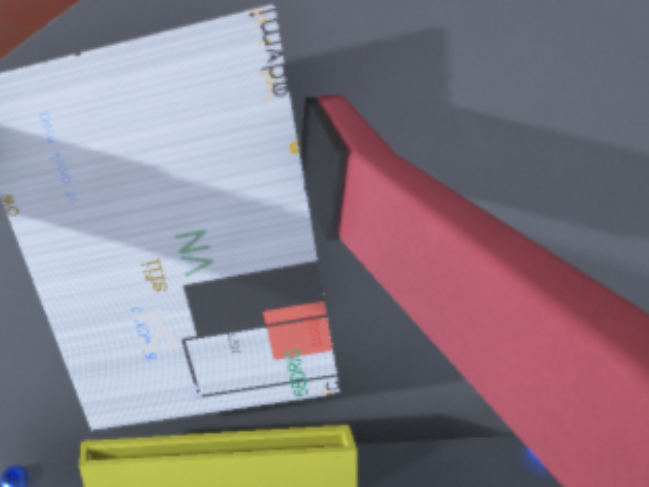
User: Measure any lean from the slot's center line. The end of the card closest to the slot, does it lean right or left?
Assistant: It leans right.
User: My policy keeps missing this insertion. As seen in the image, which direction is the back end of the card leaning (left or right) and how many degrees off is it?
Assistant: Left, 7 degrees
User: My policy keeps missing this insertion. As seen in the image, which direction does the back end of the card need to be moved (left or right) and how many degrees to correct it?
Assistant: Right, 7 degrees
